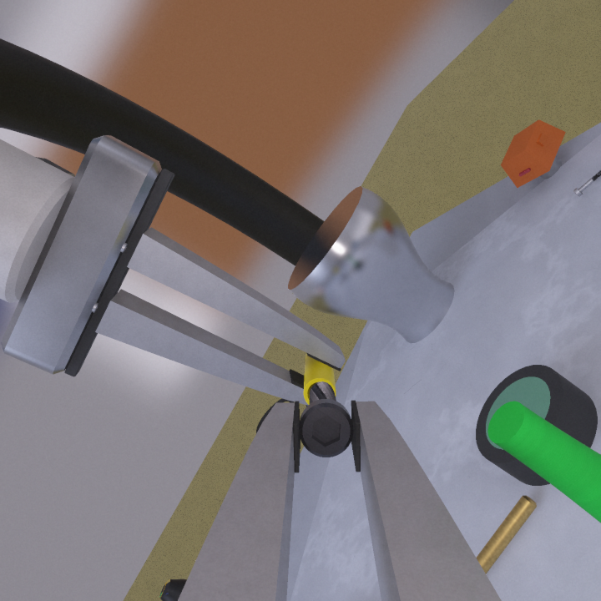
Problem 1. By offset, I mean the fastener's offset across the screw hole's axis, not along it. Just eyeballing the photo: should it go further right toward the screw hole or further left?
It should go further left.
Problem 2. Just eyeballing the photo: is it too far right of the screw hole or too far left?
It's too far right.
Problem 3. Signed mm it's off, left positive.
-1.0 mm
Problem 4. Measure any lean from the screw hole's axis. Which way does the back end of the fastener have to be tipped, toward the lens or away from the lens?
Away from the lens
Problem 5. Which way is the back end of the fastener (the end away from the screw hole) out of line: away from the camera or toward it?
Toward it
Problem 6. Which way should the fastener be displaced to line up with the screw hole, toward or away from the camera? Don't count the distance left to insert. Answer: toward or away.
away
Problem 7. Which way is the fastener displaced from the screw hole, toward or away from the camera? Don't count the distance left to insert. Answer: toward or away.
toward
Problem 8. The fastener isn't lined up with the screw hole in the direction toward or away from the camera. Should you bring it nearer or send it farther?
Farther
